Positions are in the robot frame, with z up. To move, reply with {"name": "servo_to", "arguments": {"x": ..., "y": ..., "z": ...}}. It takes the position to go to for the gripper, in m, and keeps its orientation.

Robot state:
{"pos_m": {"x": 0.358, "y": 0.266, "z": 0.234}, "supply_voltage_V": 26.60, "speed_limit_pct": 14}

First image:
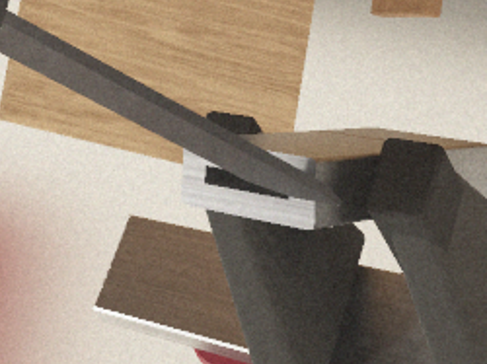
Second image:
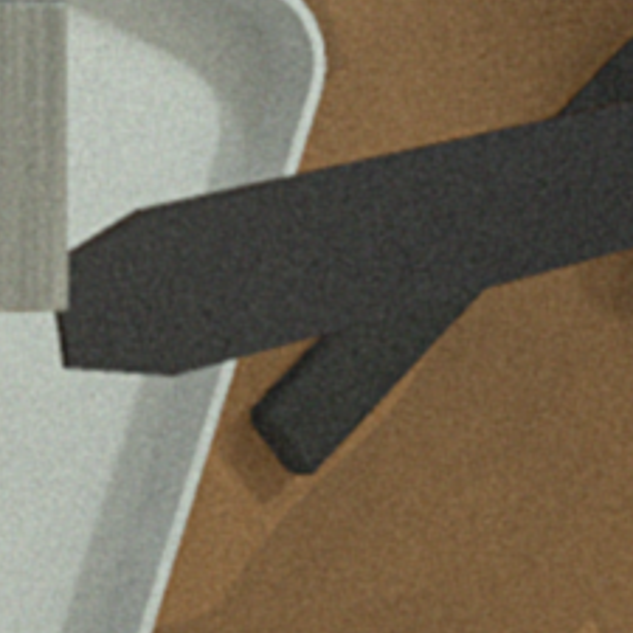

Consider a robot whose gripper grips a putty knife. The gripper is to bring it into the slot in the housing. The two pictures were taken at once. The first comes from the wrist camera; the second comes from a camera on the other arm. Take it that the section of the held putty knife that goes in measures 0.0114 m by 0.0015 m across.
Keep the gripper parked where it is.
{"name": "servo_to", "arguments": {"x": 0.358, "y": 0.266, "z": 0.234}}
